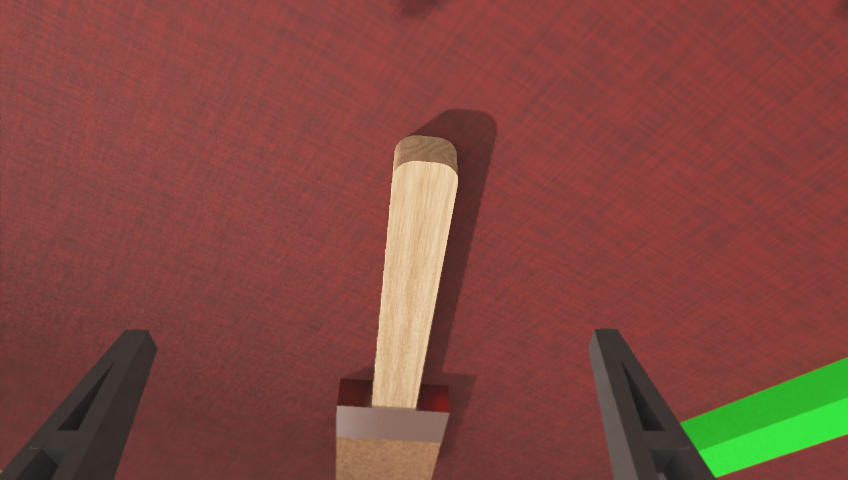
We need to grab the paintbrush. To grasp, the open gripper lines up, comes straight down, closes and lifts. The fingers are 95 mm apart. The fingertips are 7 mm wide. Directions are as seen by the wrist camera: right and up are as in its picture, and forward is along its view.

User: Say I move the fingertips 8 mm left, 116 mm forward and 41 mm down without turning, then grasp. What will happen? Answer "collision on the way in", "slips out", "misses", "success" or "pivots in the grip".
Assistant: success
